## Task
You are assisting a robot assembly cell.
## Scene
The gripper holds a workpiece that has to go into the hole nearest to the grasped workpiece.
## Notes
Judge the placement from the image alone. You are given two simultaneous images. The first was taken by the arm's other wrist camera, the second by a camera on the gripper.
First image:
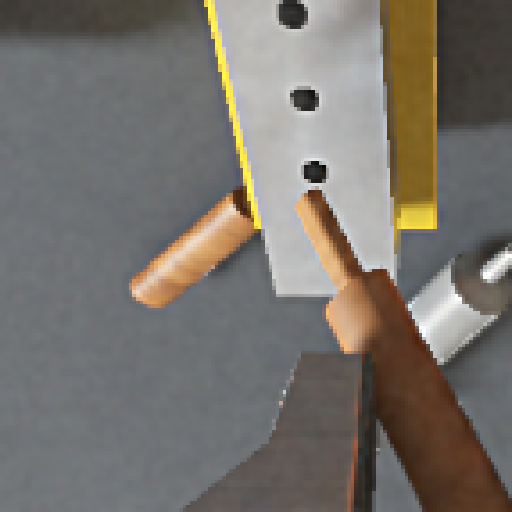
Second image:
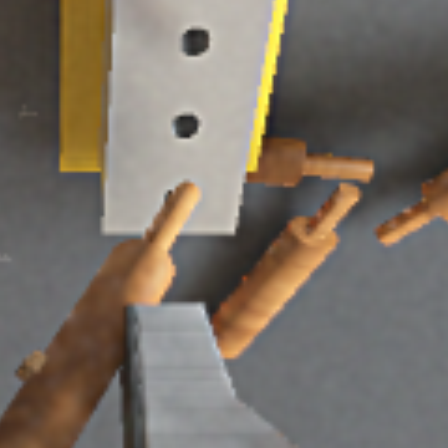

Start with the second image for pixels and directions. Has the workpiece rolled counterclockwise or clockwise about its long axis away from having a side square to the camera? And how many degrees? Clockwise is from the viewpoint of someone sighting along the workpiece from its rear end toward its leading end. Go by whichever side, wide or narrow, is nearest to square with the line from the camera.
Unclear from this view: somewhere between 23.0° clockwise and 18.0° counterclockwise. I'd look again from closer, or from another side.
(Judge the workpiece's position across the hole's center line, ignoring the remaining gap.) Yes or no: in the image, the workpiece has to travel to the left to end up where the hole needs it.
No
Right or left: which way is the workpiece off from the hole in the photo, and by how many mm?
Left, 0.8 mm
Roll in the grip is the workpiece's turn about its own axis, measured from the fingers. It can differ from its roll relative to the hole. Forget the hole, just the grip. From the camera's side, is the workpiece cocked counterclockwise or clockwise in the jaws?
clockwise
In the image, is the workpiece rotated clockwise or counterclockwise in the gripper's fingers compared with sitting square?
clockwise
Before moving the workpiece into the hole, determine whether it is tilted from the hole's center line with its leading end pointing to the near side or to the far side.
Far side
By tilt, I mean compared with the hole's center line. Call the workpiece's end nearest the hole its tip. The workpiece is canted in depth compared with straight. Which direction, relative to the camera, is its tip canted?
Away from the camera
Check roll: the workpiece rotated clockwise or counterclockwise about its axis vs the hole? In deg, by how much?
Unclear from this view: probably between 46.0° clockwise and 9.0° clockwise. A closer look or another angle would help.
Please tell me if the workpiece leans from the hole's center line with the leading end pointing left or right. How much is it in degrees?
27.0° right
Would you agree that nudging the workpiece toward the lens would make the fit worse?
Yes
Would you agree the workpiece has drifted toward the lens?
Yes
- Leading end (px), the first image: [308, 199]
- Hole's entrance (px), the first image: [304, 99]
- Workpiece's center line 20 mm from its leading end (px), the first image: [389, 355]
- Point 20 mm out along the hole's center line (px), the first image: [287, 246]
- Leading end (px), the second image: [186, 192]
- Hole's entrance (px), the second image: [185, 126]
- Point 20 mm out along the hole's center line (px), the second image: [202, 266]
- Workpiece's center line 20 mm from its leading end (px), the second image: [108, 318]
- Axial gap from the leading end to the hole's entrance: 1.22 cm
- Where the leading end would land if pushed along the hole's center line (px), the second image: [177, 111]
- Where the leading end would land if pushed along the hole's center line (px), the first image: [317, 113]
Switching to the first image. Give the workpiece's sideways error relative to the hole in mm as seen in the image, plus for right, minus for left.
+1.6 mm
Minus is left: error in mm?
1.6 mm
